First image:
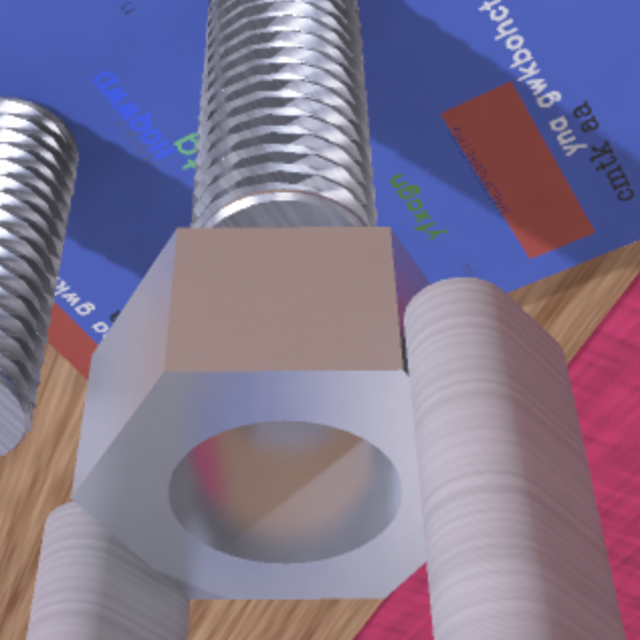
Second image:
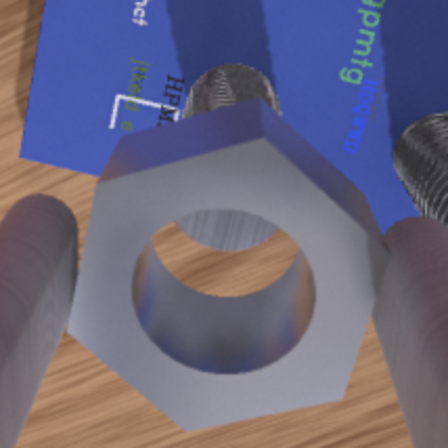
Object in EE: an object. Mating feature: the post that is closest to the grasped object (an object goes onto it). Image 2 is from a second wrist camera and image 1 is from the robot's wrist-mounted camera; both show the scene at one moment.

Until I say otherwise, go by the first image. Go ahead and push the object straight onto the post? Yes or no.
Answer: Yes. It's lined up and straight, so slide it straight on.
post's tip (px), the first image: [284, 268]
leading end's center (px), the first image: [285, 352]
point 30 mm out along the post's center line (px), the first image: [284, 461]
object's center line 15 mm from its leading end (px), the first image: [285, 455]
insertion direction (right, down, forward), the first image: [-0.01, -0.70, 0.72]
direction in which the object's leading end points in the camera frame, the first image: [0.00, -0.70, 0.72]
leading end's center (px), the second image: [225, 228]
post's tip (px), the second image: [228, 194]
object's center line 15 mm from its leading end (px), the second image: [223, 274]
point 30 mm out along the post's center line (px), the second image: [223, 277]
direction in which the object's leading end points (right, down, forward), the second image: [0.09, -0.26, 0.96]
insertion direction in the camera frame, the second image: [0.10, -0.26, 0.96]
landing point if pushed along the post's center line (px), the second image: [227, 194]
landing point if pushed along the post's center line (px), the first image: [284, 267]
